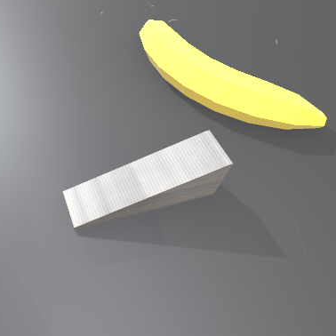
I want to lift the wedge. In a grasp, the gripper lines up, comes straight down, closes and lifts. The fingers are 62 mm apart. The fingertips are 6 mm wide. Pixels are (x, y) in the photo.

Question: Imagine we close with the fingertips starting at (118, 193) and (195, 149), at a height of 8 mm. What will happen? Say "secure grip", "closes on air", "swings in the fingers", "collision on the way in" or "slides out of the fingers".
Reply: collision on the way in
